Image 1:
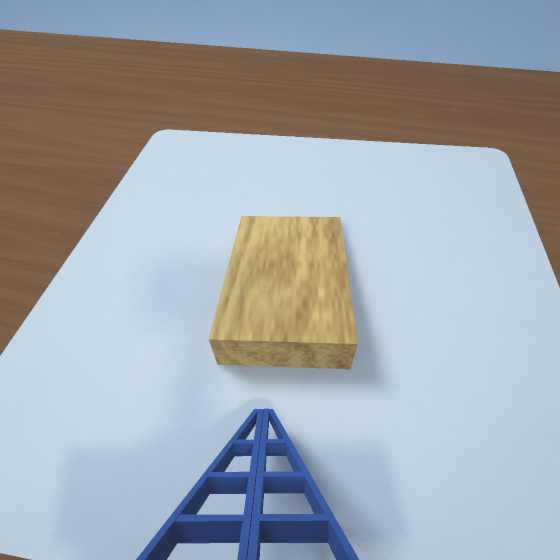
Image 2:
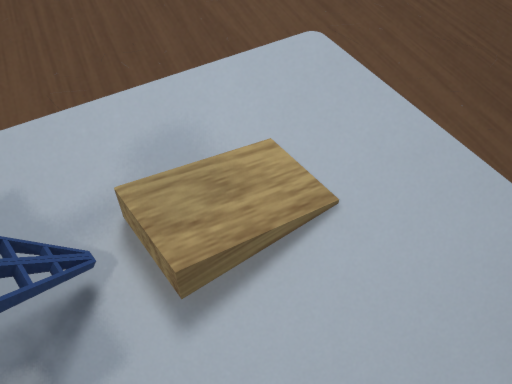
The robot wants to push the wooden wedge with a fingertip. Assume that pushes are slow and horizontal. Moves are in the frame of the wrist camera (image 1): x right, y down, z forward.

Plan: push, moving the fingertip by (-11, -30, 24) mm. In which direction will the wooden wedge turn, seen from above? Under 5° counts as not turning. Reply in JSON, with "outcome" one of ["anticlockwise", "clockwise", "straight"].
{"outcome": "clockwise"}

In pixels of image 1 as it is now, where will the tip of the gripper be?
(241, 324)
